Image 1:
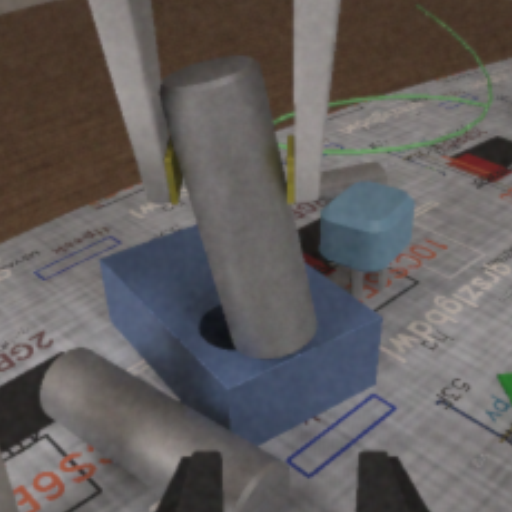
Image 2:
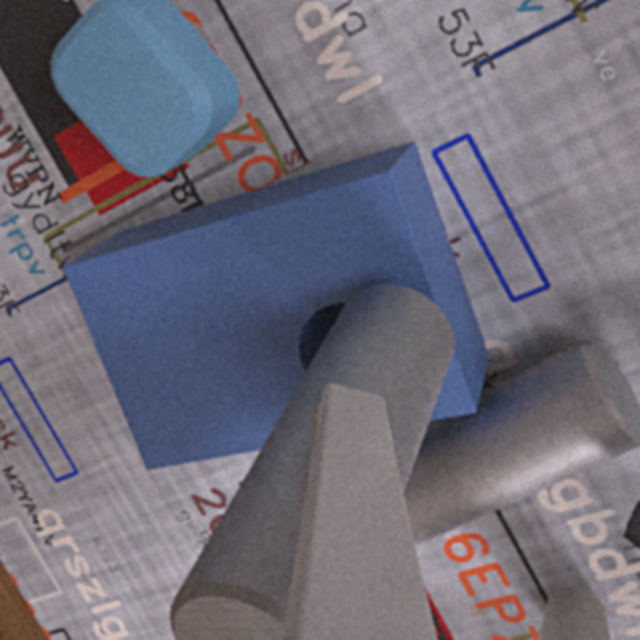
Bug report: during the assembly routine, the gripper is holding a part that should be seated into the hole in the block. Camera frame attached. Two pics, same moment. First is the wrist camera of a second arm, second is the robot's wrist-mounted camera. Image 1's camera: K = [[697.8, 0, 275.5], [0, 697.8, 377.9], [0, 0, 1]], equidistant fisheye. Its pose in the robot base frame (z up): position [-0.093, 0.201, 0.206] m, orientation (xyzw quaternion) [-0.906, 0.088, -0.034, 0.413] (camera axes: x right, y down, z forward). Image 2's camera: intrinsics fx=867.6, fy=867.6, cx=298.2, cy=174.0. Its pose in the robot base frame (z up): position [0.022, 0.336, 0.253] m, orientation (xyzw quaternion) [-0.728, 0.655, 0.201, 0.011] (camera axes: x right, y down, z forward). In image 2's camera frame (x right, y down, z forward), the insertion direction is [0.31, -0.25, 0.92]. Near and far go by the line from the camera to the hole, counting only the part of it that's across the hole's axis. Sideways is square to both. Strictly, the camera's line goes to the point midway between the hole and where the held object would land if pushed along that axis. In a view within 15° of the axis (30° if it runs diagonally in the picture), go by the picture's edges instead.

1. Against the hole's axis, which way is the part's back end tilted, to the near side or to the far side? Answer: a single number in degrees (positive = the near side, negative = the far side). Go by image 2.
-11

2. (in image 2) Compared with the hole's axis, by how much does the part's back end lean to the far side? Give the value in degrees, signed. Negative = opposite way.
11

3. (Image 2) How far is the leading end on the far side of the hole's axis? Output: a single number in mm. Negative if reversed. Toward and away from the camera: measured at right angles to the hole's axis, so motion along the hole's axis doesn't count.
-12.3

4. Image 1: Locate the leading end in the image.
(275,334)

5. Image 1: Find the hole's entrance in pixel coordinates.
(240,324)

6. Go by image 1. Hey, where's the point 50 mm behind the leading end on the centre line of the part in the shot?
(236,184)

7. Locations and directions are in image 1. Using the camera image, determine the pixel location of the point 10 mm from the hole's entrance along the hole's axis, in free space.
(238,298)

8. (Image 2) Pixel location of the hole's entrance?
(352,355)

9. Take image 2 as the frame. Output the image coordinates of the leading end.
(397,330)

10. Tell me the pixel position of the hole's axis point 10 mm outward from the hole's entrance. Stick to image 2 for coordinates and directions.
(341,375)

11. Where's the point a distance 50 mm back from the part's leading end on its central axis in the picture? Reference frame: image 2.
(321,495)

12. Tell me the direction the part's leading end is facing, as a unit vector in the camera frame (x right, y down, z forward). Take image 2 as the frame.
[0.36, -0.41, 0.84]

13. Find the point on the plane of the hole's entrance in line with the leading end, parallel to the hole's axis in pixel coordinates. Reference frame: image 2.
(400,326)

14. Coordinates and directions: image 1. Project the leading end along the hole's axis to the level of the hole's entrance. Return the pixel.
(275,340)

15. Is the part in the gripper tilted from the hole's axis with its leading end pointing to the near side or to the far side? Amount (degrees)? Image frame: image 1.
near side, 1°
